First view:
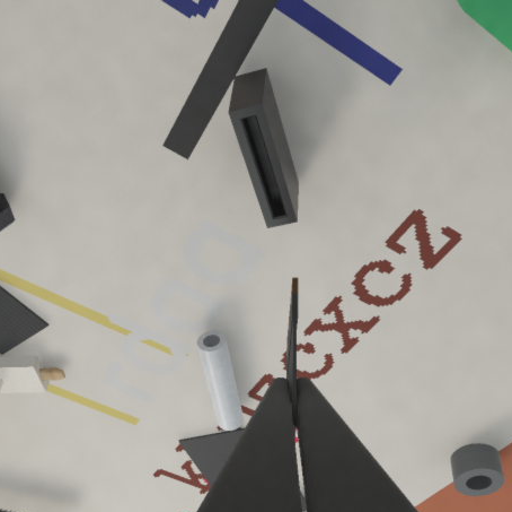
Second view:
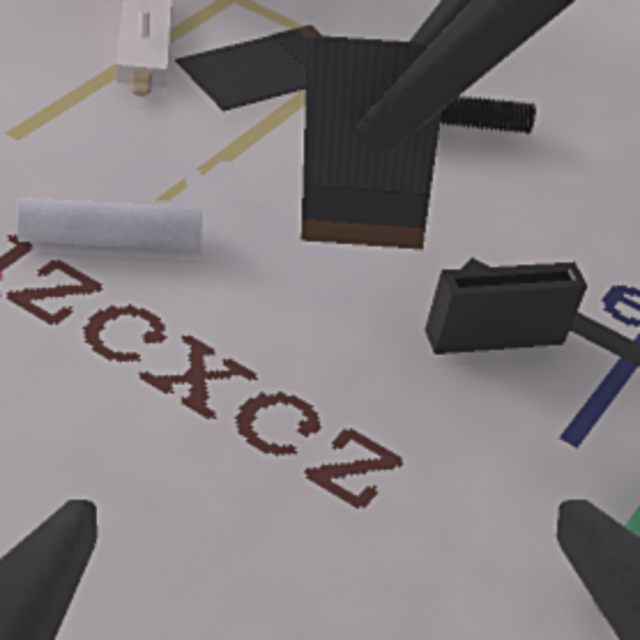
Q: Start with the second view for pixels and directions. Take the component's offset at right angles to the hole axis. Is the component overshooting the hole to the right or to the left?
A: left

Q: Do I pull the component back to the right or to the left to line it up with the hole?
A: right

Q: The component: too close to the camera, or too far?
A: Too close

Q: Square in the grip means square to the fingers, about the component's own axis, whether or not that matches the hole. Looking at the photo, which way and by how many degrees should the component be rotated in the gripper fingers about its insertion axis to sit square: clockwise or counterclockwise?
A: counterclockwise, 2°

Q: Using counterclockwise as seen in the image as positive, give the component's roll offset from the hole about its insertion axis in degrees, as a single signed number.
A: -18

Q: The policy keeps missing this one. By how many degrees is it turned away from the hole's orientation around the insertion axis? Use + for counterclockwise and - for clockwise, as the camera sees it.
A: -18°

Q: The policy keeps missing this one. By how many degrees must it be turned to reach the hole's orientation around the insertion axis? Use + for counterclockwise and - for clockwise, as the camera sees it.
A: 18°

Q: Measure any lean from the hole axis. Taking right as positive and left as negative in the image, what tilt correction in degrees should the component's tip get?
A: -5°

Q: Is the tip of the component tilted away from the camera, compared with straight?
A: Yes

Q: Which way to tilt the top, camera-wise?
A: Away from the camera.
